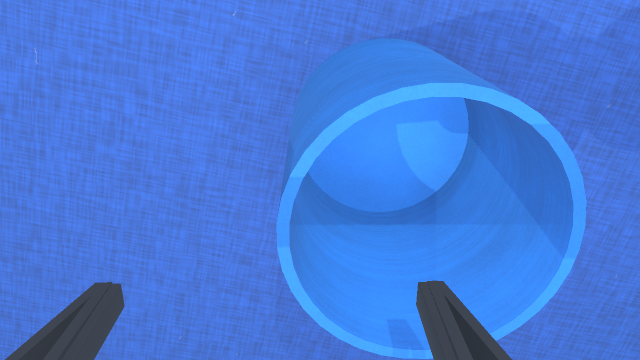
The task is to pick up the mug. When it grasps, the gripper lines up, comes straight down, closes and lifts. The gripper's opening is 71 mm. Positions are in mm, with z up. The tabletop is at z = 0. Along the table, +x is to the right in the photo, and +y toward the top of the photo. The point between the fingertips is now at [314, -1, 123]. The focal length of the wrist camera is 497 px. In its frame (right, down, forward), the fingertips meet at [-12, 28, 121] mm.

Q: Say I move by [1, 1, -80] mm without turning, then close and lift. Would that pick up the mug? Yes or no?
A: Yes

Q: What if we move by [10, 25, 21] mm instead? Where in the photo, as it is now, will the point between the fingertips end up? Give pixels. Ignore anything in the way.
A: [309, 243]
